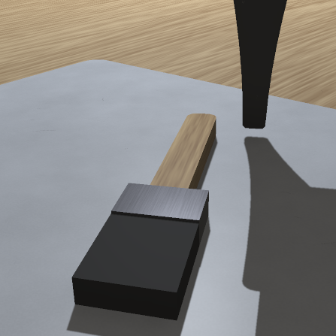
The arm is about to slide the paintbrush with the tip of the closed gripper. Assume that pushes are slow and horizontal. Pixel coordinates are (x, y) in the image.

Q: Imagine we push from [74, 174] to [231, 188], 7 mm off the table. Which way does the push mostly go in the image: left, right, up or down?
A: right

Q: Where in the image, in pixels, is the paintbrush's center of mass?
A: [168, 198]

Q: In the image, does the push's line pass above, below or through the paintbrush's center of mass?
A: Above it

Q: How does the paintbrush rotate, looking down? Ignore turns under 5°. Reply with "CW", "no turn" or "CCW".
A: CW
